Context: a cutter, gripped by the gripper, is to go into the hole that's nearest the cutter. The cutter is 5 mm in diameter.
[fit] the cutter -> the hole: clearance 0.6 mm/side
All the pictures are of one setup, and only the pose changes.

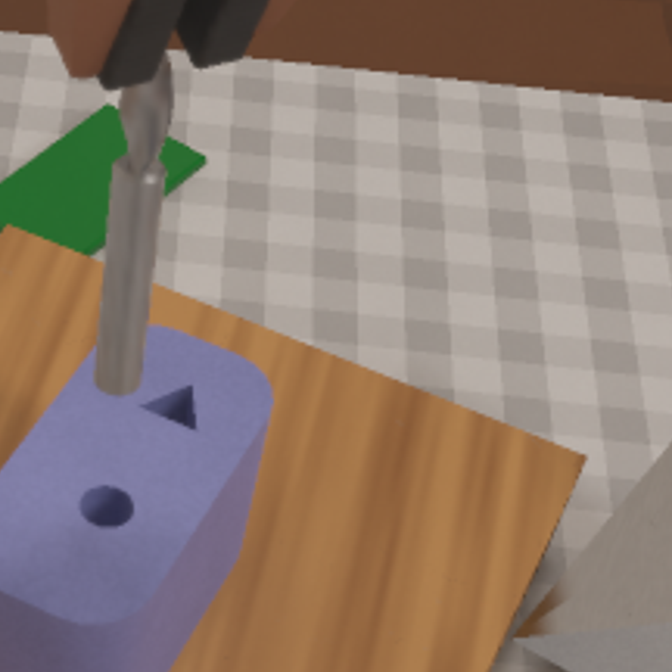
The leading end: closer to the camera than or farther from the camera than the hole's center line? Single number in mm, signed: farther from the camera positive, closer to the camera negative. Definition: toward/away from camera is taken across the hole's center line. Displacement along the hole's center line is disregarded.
-1.2

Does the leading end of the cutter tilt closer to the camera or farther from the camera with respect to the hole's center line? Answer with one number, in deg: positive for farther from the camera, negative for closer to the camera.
-5
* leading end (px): (116, 383)
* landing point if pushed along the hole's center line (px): (101, 514)

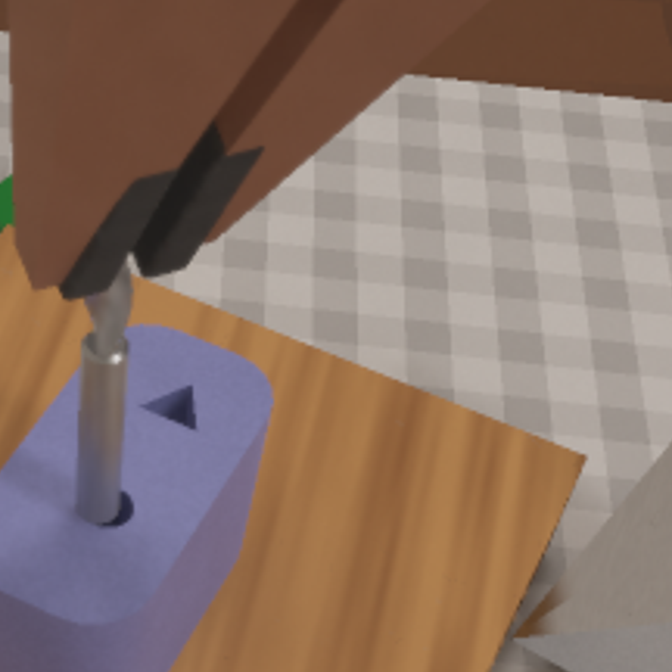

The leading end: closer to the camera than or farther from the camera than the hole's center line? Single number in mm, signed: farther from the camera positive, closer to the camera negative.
-0.8

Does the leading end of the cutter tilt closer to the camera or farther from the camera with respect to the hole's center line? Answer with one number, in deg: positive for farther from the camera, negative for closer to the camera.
1
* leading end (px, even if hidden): (97, 509)
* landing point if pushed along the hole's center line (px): (97, 511)

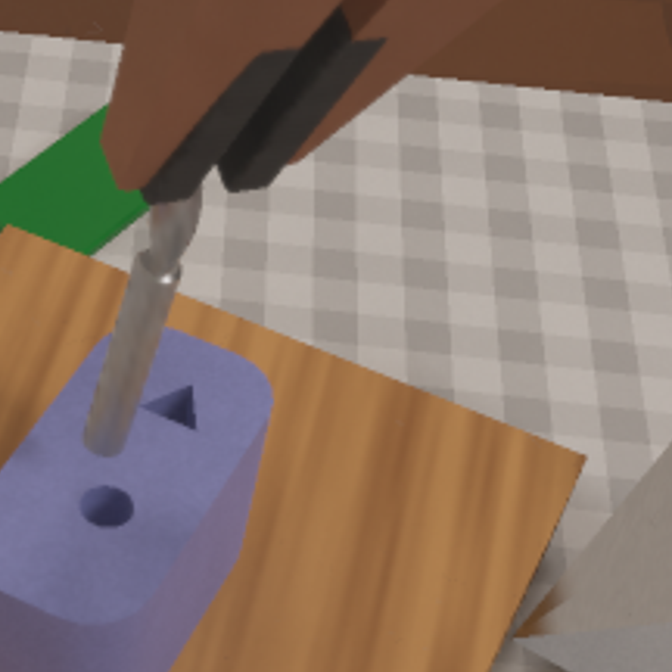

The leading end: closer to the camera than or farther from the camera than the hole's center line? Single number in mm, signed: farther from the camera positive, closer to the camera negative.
2.2

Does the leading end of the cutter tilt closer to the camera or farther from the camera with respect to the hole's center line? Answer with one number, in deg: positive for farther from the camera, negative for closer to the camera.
-2
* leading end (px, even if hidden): (102, 443)
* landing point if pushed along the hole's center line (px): (97, 491)

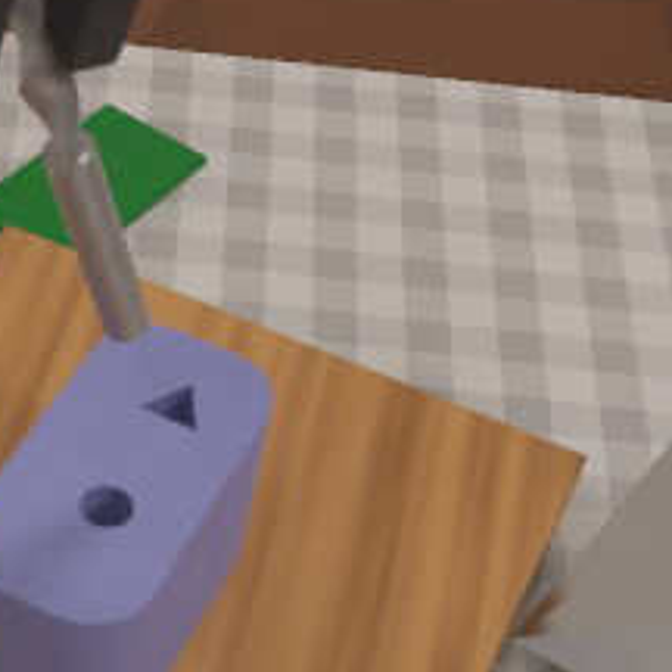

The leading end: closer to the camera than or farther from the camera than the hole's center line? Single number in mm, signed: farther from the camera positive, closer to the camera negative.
1.3

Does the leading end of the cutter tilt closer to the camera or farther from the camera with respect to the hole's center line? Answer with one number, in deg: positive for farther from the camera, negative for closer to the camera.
10
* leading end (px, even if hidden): (127, 325)
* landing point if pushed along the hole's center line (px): (107, 497)

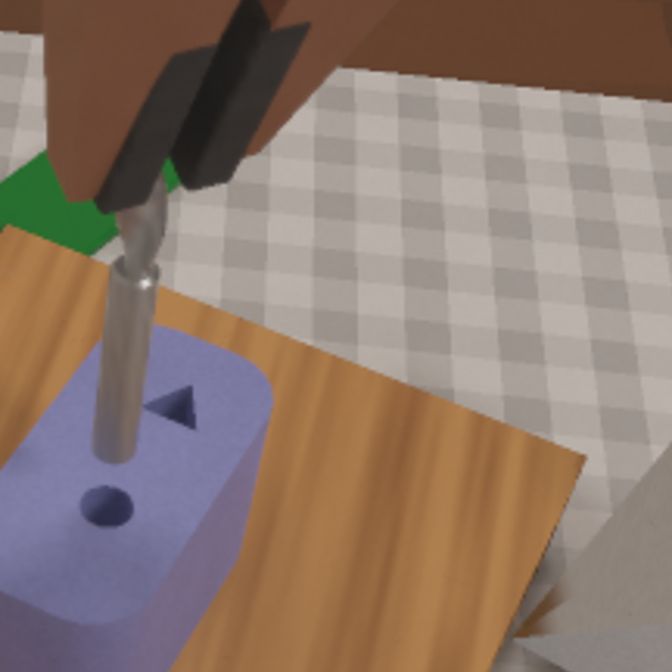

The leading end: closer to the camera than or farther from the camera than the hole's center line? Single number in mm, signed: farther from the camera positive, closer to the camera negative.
0.0

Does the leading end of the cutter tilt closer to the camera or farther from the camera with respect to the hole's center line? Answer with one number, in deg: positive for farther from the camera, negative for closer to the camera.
0
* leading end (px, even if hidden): (113, 450)
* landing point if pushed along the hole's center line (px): (106, 506)

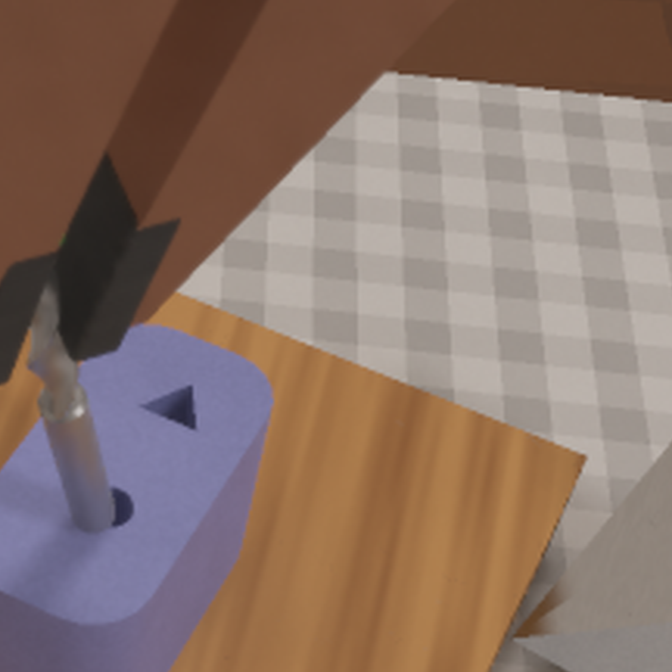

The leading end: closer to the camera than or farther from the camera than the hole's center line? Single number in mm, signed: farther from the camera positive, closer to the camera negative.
-2.2

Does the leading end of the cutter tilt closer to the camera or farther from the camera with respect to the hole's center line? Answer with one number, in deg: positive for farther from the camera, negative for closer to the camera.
15
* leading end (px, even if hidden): (94, 515)
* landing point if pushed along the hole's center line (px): (93, 519)
